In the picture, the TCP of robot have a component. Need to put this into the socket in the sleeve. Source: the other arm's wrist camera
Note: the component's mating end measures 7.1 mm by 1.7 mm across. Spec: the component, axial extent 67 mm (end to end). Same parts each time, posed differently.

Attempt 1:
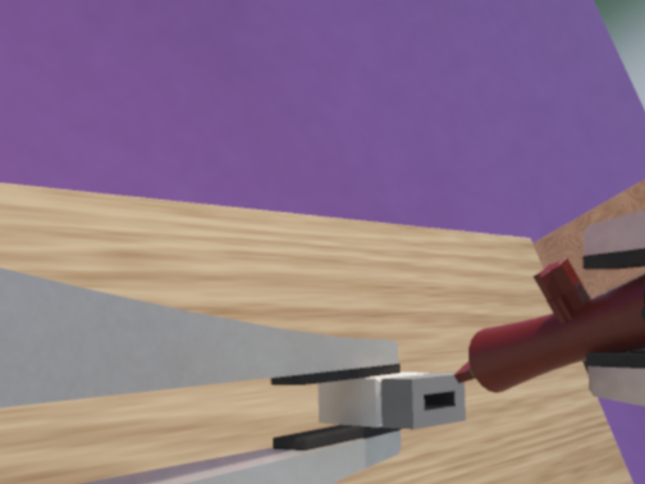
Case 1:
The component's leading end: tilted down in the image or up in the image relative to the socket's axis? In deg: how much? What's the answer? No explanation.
12° down
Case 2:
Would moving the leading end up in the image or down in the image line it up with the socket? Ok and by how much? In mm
5.5 mm down
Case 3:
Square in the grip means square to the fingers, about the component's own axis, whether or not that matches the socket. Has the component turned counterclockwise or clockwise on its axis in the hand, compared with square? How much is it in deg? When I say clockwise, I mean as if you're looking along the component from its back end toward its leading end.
28° counterclockwise
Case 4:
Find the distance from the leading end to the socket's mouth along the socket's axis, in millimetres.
6.1

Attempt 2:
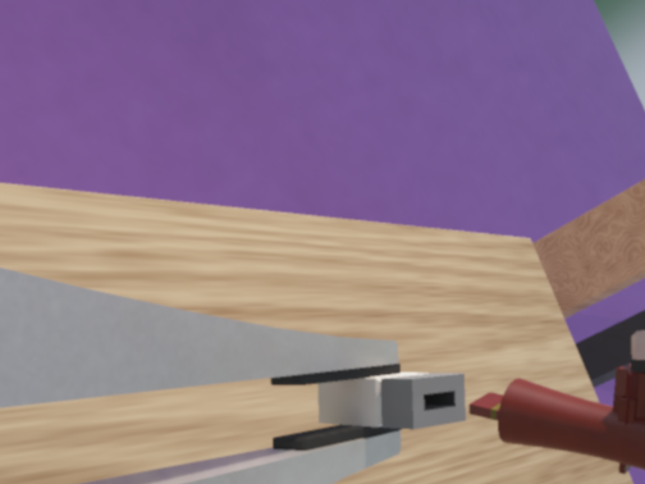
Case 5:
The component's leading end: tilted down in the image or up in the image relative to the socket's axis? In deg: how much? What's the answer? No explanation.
10° up
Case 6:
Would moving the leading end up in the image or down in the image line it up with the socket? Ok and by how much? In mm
0.1 mm up
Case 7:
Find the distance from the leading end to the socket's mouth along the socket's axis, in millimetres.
8.4

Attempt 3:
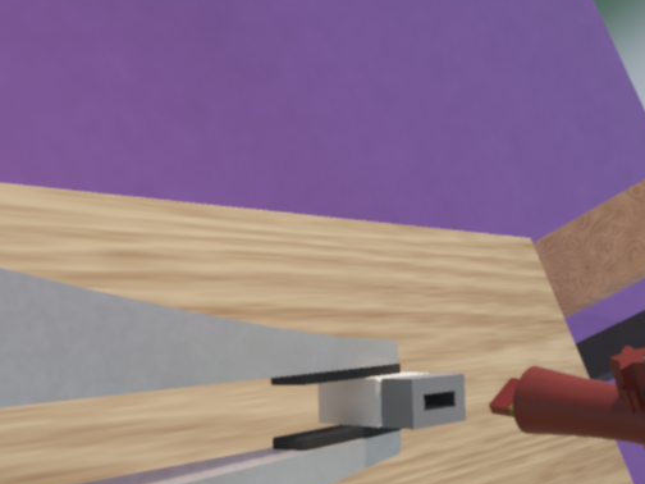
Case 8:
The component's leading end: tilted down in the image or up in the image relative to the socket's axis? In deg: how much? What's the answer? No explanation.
5° up
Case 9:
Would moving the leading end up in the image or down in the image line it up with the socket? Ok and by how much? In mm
1.2 mm down
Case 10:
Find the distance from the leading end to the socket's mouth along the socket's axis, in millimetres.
13.1

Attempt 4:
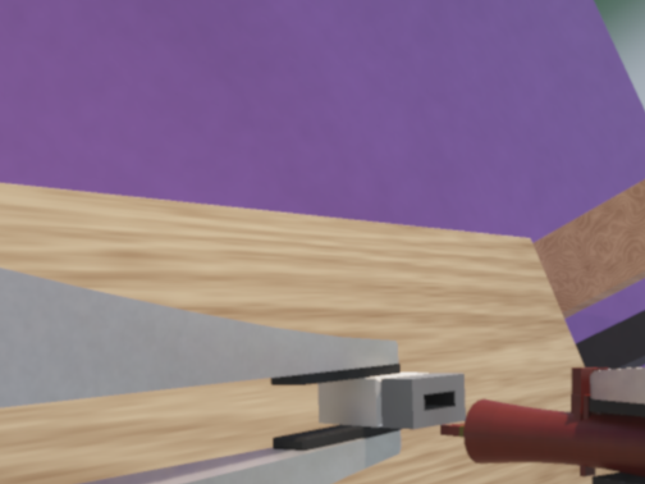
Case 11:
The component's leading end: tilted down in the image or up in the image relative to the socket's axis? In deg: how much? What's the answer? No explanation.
1° up
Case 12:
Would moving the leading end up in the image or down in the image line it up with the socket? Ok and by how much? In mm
4.6 mm up
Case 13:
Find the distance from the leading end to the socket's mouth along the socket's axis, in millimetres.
2.9

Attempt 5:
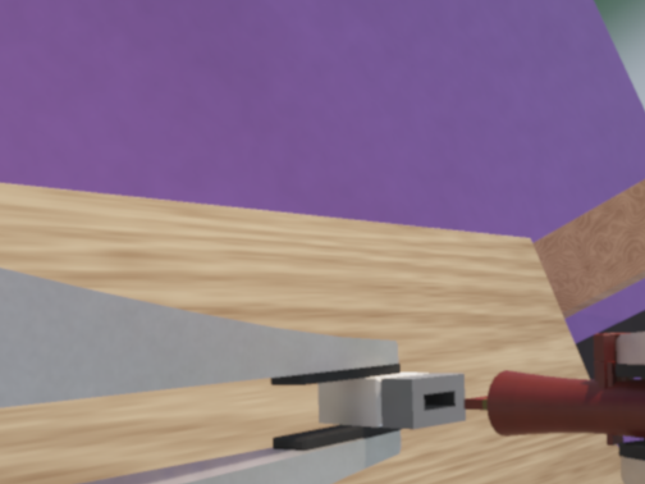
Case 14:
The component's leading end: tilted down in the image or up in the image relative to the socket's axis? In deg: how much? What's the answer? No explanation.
0°
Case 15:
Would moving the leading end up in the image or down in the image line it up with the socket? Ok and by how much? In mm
0.0 mm
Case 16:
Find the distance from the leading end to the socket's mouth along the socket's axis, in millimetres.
7.9

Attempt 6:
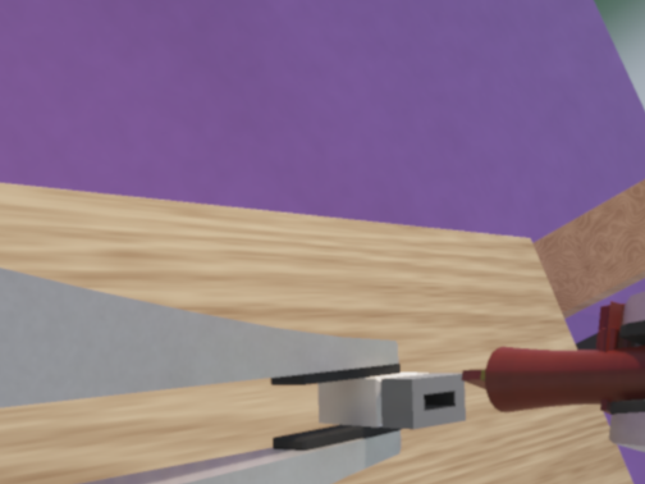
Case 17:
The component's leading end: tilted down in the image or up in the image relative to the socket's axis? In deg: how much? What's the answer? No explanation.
2° down
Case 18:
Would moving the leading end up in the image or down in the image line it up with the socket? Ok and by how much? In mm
3.5 mm down
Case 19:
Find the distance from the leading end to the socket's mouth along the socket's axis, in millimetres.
7.6

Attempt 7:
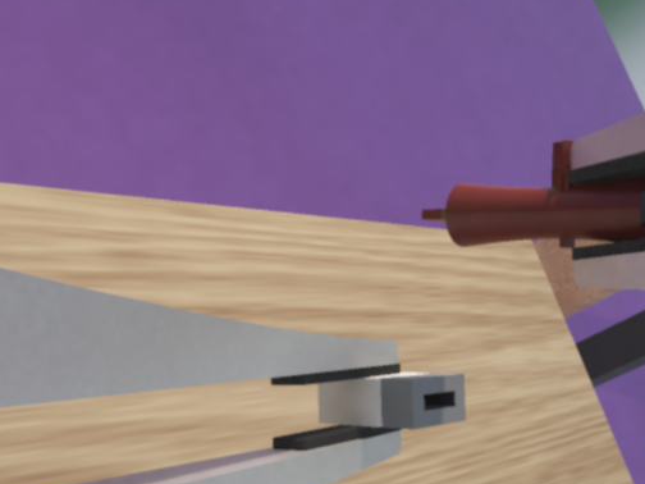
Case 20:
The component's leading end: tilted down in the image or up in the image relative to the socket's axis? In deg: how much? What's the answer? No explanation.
4° up
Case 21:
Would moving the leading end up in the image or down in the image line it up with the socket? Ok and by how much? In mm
31.2 mm down
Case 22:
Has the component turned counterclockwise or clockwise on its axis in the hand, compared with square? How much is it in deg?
0°
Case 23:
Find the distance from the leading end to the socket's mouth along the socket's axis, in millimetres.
0.5

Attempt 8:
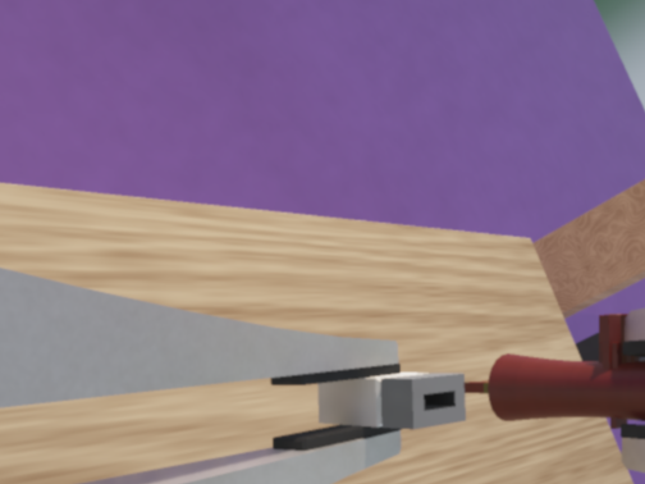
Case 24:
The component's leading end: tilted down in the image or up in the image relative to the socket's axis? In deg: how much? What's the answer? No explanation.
0°
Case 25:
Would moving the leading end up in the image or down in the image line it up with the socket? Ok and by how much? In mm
2.5 mm down
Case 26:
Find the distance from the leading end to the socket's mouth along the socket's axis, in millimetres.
10.1
